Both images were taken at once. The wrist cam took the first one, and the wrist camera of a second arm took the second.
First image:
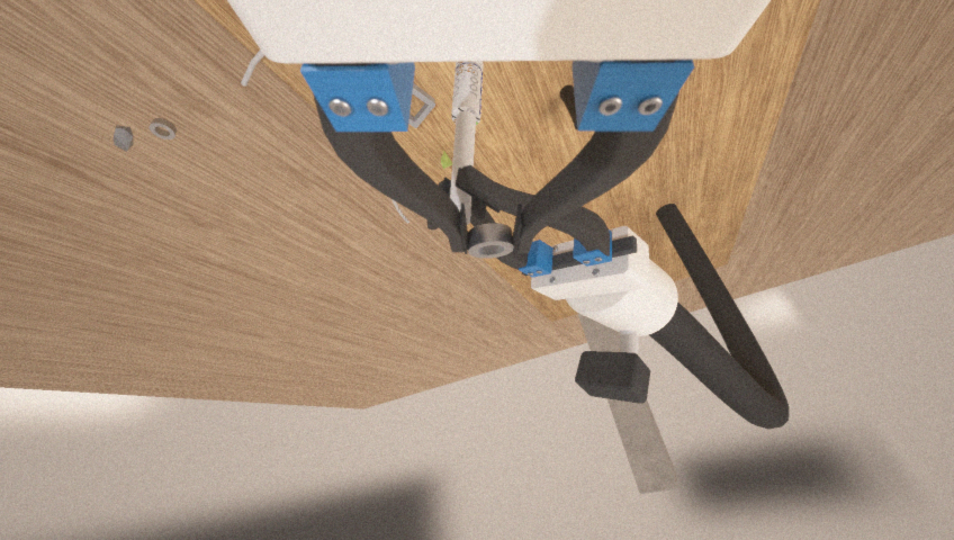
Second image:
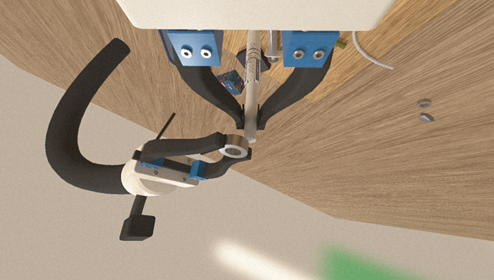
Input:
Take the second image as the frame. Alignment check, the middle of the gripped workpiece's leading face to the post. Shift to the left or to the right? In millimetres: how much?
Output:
right, 12 mm

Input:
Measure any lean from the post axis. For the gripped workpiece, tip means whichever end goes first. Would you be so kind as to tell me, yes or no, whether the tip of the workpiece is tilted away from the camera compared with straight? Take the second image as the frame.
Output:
Yes

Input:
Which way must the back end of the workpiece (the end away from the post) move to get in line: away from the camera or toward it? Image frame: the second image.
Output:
Away from the camera

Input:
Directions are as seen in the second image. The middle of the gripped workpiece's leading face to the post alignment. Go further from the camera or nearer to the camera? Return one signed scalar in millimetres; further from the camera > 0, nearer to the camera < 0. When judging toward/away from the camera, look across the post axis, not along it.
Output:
10

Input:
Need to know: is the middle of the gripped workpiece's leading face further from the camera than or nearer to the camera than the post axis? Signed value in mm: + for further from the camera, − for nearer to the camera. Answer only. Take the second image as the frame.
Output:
-10

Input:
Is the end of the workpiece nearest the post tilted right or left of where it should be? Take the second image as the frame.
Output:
right

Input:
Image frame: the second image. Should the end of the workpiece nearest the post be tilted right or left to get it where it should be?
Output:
left

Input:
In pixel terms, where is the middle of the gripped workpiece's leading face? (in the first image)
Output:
(489, 232)

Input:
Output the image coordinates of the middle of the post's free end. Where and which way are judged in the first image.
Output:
(459, 221)

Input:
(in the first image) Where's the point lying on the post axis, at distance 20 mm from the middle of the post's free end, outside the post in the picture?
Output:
(456, 258)

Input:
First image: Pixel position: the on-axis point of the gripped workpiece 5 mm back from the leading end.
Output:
(490, 242)

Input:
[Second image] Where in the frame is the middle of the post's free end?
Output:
(249, 140)

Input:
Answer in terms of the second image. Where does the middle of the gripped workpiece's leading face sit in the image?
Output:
(235, 141)

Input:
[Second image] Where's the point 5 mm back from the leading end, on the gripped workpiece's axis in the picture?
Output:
(234, 146)

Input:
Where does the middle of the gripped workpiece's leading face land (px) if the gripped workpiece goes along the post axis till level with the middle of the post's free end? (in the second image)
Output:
(235, 134)

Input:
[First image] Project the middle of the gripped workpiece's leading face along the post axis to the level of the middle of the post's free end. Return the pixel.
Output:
(489, 220)
